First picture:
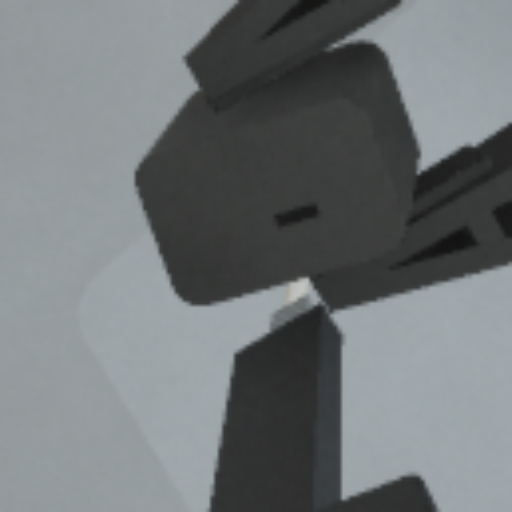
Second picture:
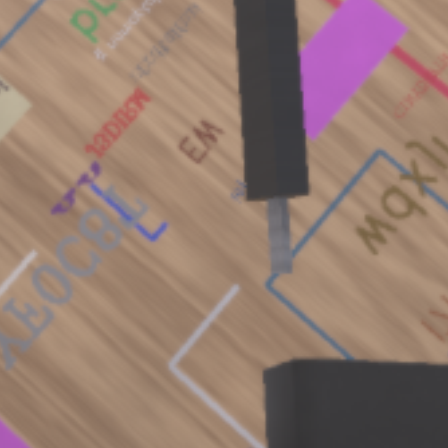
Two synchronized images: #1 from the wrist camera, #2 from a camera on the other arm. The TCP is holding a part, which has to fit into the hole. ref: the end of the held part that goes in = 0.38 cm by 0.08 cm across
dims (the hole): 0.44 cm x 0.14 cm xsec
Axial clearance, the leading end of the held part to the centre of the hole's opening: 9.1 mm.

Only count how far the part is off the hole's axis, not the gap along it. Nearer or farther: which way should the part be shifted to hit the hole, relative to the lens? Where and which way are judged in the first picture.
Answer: Nearer
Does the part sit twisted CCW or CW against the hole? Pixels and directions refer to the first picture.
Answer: It sits twisted 13° CCW.
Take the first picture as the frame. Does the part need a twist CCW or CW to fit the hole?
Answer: It needs a 13° twist CW.
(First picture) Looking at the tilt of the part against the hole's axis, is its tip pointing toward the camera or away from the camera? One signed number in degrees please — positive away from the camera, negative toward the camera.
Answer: +2
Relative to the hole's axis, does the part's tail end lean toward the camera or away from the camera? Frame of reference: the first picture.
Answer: Toward
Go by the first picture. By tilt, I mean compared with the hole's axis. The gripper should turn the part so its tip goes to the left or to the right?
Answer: So the tip goes to the right.
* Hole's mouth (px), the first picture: [296, 215]
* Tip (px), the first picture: [291, 307]
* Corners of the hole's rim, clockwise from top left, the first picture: [273, 215], [315, 202], [320, 215], [278, 228]
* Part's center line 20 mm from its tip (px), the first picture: [282, 407]
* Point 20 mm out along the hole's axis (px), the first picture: [264, 296]
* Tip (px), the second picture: [282, 273]
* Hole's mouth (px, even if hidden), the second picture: [344, 365]
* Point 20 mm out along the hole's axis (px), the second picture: [330, 170]
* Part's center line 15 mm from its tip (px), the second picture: [272, 131]
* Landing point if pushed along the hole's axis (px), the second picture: [287, 363]
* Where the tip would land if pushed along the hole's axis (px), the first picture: [304, 269]
